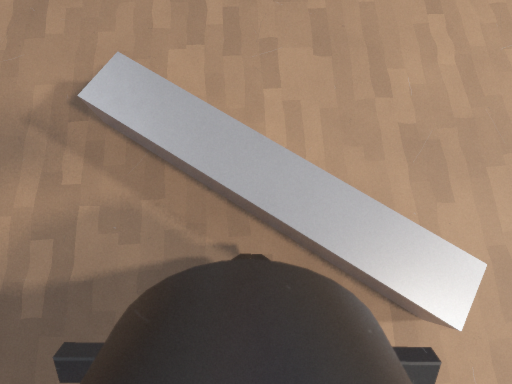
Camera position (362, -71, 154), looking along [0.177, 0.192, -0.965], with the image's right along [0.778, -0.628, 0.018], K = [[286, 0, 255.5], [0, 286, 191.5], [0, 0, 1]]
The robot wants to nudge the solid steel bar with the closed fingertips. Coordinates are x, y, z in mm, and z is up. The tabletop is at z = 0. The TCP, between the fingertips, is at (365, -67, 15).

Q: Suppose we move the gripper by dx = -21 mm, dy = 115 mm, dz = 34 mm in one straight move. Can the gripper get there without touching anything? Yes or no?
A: Yes

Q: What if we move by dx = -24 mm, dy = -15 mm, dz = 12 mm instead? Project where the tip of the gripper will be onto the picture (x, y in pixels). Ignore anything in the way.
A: (229, 323)

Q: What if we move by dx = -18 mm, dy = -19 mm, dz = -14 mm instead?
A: (246, 312)
